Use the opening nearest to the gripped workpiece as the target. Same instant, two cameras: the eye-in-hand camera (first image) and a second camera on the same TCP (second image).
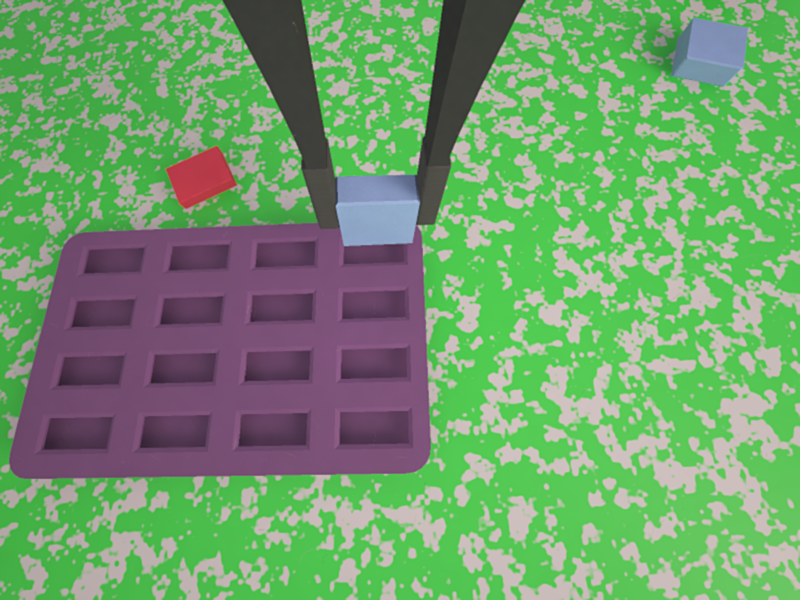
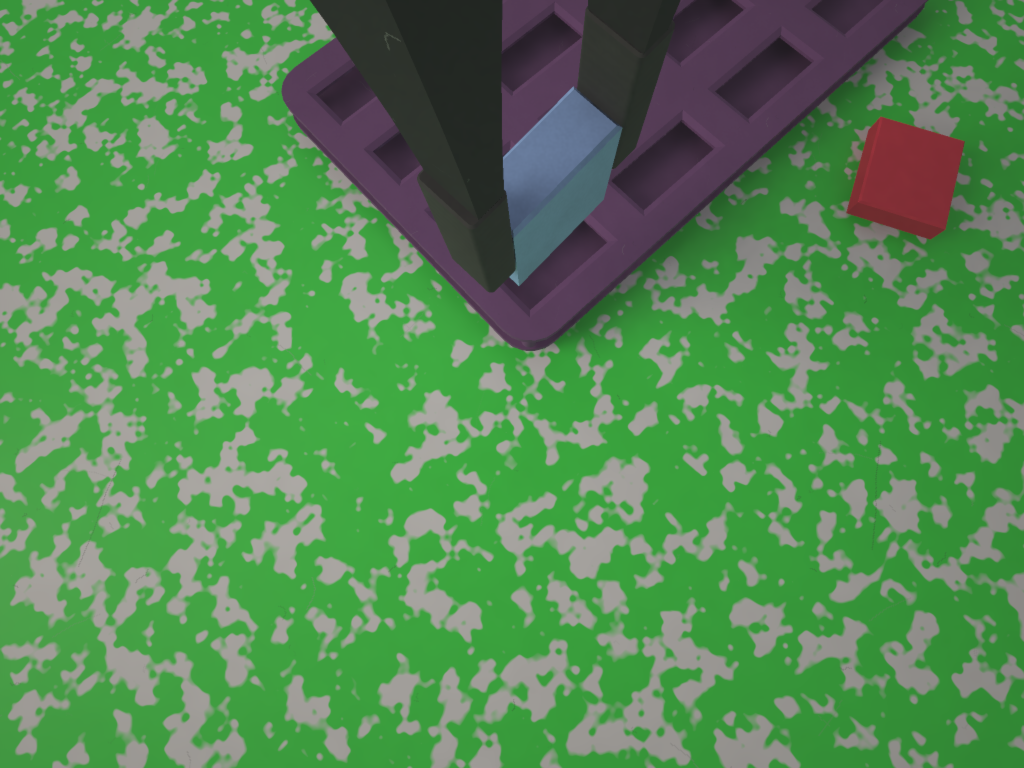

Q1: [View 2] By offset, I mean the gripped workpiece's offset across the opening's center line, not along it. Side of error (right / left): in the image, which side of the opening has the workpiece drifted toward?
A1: Left
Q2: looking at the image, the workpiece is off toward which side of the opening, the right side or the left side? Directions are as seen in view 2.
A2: the left side
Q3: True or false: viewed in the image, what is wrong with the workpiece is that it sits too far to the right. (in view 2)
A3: False
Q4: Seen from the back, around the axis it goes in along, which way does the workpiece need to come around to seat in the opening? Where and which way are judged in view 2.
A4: Clockwise
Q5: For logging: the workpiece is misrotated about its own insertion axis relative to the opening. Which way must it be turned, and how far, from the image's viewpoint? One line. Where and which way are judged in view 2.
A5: clockwise 3 degrees
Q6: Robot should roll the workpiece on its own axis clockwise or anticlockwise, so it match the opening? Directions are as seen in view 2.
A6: clockwise
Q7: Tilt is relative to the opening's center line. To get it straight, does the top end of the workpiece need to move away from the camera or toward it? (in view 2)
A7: Away
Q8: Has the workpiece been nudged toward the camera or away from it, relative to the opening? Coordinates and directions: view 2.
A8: Toward it
